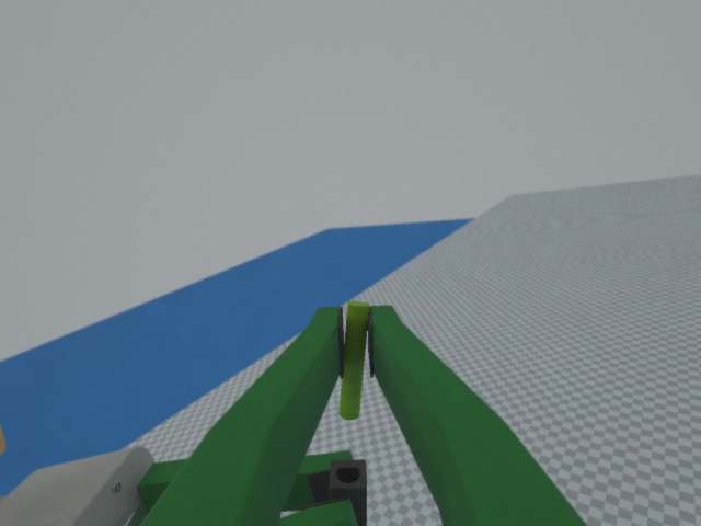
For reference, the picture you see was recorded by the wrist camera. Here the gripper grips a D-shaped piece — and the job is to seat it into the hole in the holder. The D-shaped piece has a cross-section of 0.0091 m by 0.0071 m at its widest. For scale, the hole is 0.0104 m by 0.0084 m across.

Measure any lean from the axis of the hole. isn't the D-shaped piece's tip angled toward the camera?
yes

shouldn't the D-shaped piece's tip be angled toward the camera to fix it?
no

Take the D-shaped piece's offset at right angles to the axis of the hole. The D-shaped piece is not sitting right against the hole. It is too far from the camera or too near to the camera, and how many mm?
Too far from the camera, by 6.5 mm.

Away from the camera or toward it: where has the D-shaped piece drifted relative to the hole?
Away from it

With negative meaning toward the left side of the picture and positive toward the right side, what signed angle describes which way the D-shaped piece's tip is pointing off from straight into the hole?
-5°

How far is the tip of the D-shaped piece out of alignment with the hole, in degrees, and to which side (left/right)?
5 degrees, left

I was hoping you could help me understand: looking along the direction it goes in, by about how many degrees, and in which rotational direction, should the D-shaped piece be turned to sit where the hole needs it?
14° counterclockwise

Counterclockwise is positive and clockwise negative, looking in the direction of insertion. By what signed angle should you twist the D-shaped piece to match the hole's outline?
+14°
